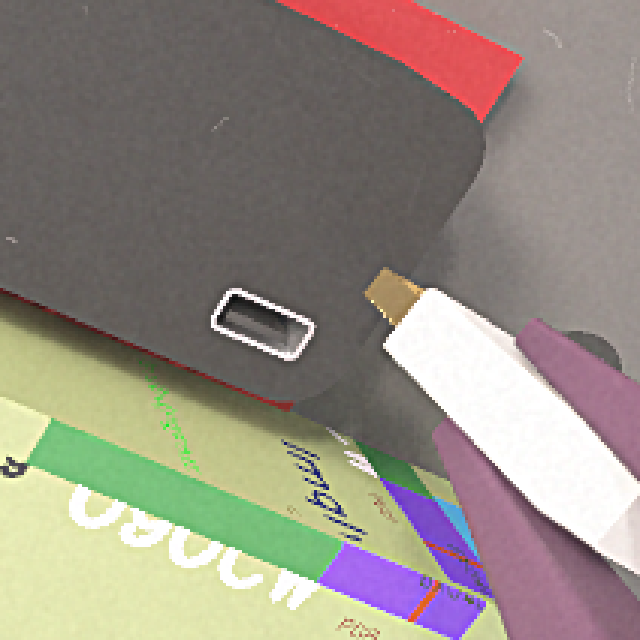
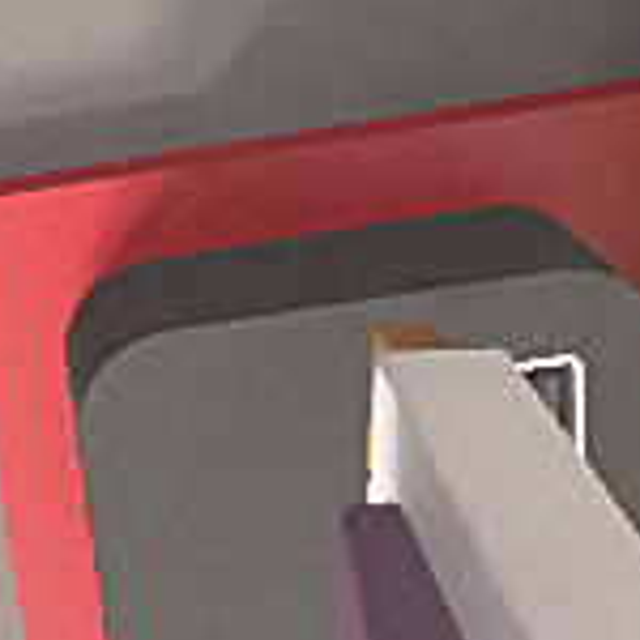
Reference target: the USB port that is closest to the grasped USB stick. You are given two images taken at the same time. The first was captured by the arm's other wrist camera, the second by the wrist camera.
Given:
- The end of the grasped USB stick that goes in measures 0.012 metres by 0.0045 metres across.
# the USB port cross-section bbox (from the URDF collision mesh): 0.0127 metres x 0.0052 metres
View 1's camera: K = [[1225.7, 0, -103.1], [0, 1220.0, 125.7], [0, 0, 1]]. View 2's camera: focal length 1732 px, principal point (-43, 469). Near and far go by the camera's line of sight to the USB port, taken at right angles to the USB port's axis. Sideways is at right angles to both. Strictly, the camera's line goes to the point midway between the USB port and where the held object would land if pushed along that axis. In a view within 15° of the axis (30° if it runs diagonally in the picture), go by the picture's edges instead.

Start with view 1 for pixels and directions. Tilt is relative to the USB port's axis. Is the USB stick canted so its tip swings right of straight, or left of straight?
Left
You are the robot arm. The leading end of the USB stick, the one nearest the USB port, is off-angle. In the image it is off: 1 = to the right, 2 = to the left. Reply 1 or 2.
2
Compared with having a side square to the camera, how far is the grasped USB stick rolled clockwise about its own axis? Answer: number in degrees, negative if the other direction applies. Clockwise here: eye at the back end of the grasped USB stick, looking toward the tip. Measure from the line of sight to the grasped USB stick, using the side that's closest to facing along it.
-11
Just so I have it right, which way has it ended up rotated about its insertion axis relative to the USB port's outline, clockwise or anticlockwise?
Clockwise
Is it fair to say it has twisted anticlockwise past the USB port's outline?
No
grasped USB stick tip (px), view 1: (408, 301)
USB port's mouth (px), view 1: (262, 324)
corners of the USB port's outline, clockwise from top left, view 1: (232, 292), (311, 326), (291, 356), (213, 323)
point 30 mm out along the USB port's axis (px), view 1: (347, 452)
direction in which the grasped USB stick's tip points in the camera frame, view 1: [-0.08, -0.31, 0.95]
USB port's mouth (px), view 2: (544, 435)
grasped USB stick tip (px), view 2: (400, 394)
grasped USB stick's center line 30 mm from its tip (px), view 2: (498, 578)
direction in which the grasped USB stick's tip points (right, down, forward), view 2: [0.03, -0.42, 0.91]
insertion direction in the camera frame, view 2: [-0.01, -0.43, 0.90]
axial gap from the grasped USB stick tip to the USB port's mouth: 9 mm
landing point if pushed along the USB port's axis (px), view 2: (372, 350)
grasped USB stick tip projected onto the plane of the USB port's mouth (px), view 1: (378, 269)
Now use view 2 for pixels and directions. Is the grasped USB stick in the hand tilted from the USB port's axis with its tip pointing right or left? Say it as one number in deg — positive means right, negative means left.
+3
